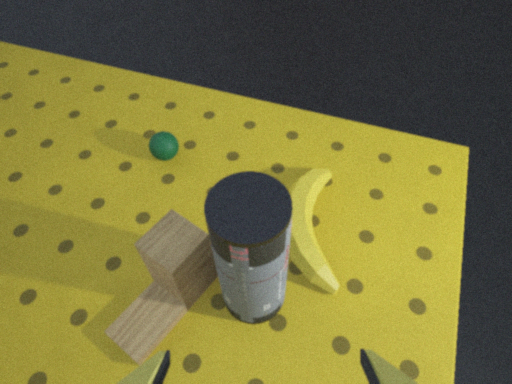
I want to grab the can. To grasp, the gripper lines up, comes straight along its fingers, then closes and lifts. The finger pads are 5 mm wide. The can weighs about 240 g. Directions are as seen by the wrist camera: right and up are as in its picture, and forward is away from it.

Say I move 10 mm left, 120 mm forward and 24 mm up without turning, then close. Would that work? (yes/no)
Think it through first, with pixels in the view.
Open fingertips: [195, 242] and [294, 241]
Their height above the table: 104 mm
Way in: clear.
The fingers overlap it by 29 mm from their tips.
Width at the pads: 50 mm
Once gripped, the pads press on it about 15° from head-on.
Weight: about 240 g
Center of mass: [251, 257]
The pads can hold that.
Answer: yes
